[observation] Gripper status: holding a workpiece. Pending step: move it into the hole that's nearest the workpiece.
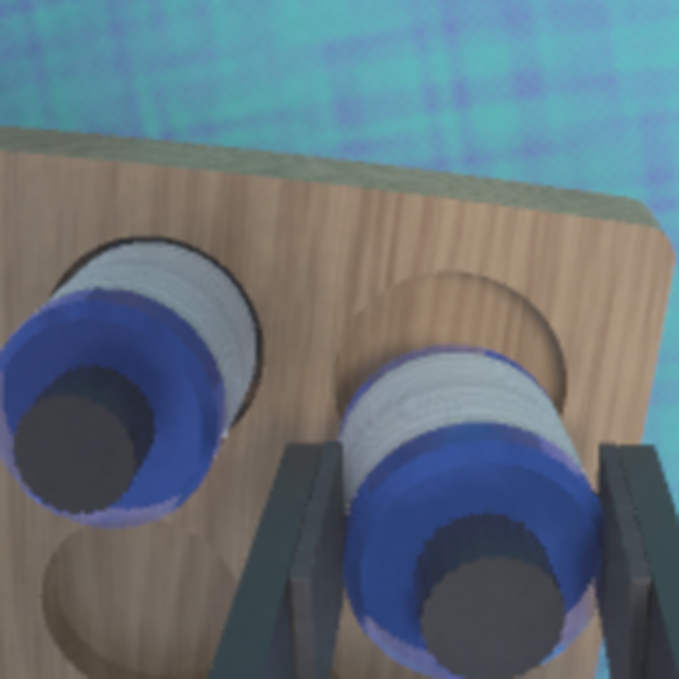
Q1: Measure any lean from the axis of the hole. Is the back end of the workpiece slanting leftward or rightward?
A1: It slants rightward.
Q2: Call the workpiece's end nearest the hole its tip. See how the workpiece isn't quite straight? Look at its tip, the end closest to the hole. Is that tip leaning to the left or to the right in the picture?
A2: Left
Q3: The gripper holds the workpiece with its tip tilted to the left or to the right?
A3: The tip is tilted to the left.
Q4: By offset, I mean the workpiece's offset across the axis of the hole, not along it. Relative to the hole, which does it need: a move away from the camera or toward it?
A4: toward
